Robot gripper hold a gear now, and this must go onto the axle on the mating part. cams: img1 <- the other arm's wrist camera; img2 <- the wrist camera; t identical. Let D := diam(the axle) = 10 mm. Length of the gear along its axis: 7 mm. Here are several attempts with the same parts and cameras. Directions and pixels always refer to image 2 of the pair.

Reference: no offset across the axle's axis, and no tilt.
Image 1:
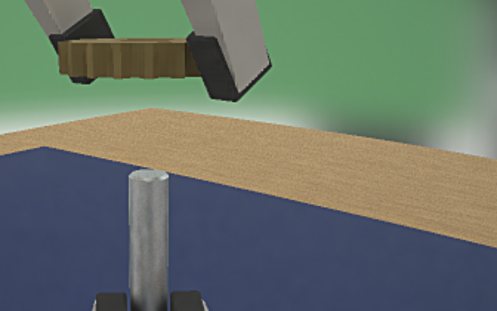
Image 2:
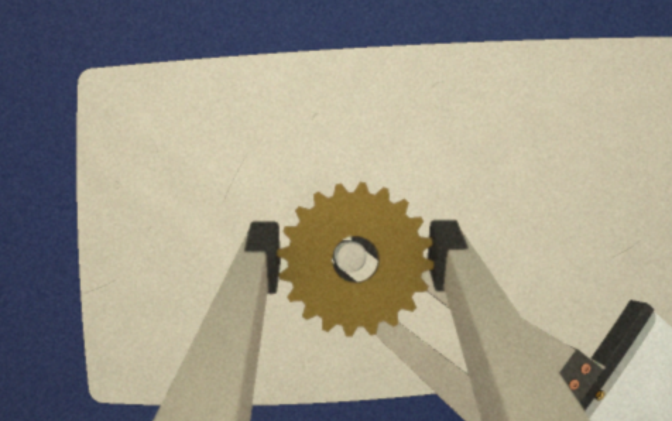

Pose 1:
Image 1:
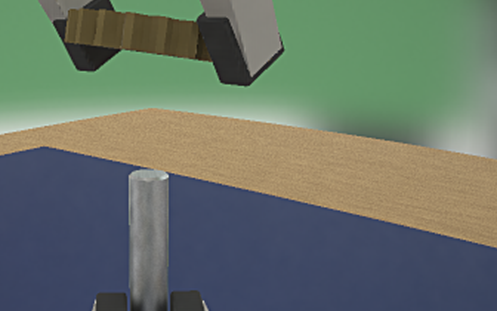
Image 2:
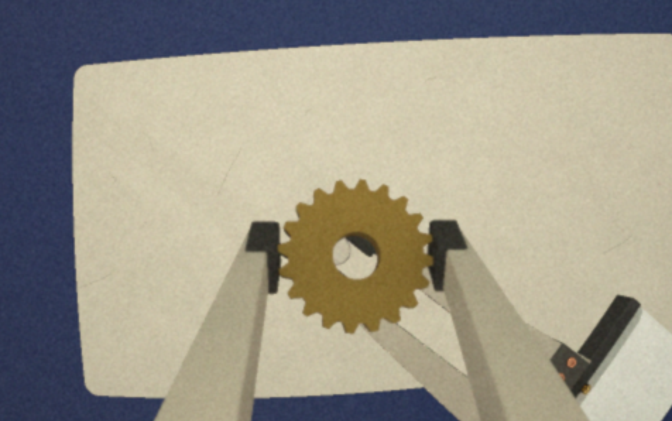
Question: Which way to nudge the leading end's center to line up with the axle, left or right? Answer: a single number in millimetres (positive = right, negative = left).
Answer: -4.6

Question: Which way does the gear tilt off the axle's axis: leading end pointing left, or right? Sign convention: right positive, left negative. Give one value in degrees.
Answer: -3

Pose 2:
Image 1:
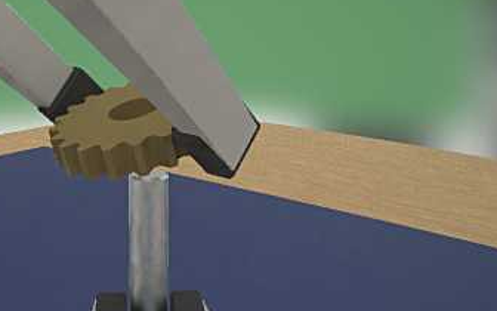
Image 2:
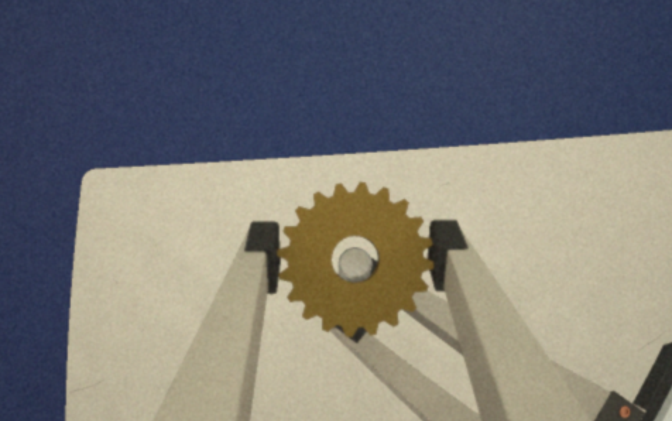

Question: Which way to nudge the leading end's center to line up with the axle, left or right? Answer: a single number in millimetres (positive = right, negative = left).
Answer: 0.2

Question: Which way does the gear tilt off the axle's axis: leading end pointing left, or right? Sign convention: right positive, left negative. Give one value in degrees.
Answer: -3

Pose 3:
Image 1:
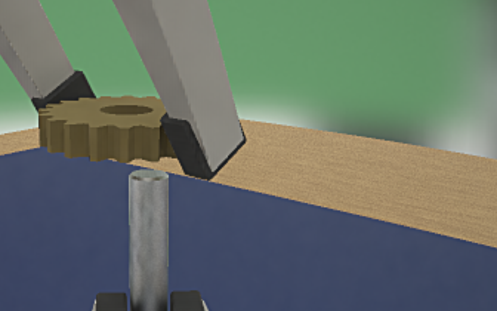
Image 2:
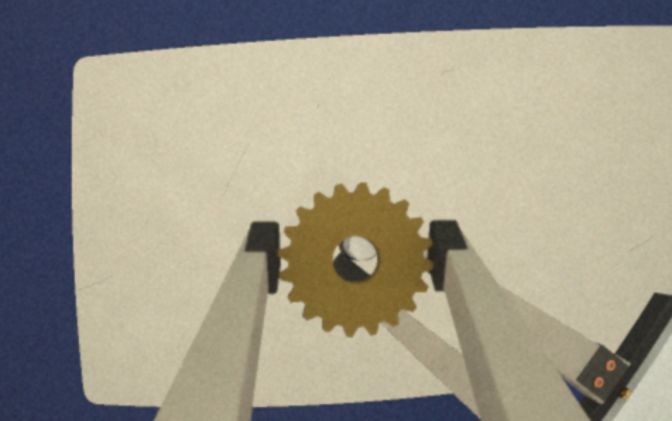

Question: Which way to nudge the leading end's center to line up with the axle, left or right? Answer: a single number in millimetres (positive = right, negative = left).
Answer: 3.4

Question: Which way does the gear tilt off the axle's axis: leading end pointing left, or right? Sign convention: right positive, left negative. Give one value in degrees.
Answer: -3

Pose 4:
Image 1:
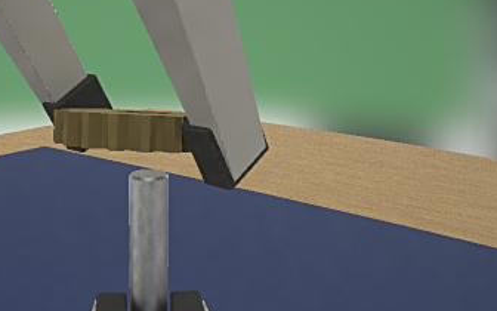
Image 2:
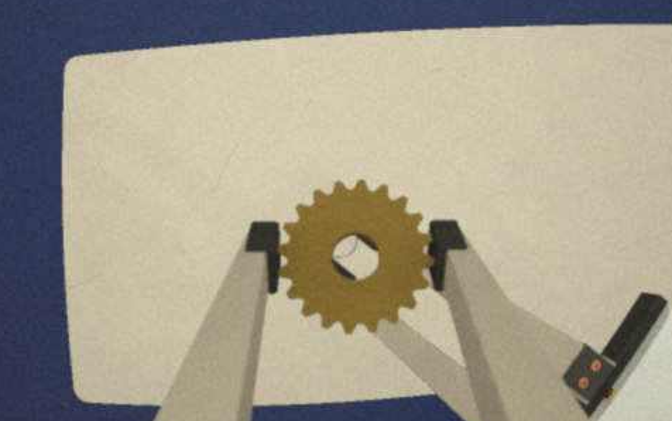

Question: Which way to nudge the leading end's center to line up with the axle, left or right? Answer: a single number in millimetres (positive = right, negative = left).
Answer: -3.9

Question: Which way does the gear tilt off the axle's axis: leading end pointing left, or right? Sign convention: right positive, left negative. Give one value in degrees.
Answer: 3

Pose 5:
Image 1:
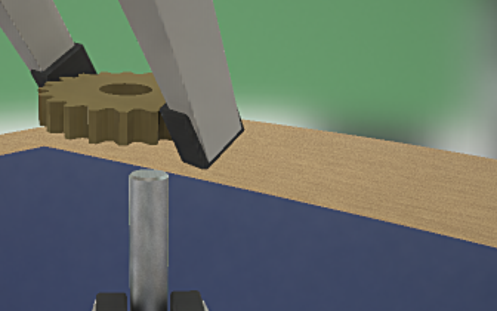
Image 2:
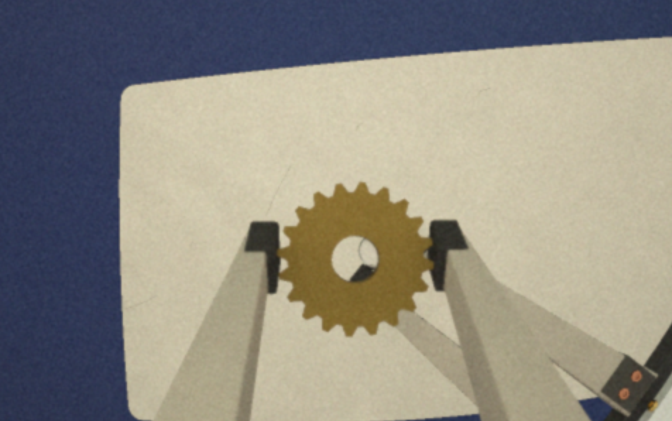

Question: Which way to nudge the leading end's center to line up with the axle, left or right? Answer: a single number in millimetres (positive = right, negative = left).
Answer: 5.1

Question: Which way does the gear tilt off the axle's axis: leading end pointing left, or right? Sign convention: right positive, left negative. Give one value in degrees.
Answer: -6
